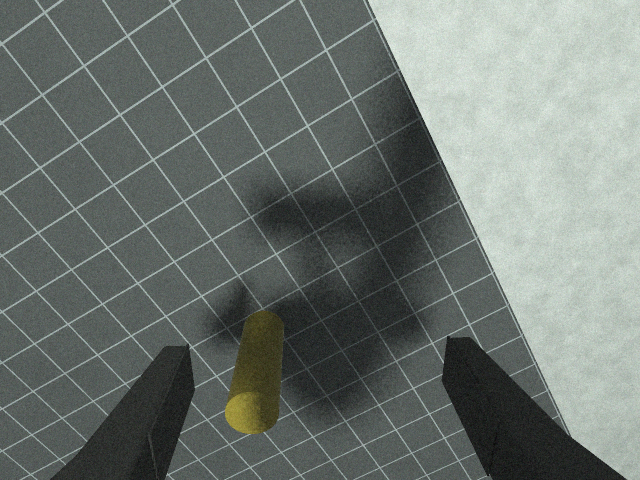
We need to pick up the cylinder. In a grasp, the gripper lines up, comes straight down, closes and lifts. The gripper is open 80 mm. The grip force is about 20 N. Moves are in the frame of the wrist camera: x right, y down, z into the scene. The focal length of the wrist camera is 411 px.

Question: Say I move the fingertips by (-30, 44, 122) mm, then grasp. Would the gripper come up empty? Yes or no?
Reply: No

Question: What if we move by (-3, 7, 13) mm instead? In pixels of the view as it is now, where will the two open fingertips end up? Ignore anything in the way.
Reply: (194, 375) and (423, 367)

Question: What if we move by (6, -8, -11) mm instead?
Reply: (202, 350) and (475, 341)

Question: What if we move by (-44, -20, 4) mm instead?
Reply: (58, 300) and (306, 294)

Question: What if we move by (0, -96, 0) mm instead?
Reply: (192, 58) and (444, 58)

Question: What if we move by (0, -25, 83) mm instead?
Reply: (242, 268) and (396, 264)

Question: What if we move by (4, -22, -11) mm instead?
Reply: (194, 300) and (470, 293)
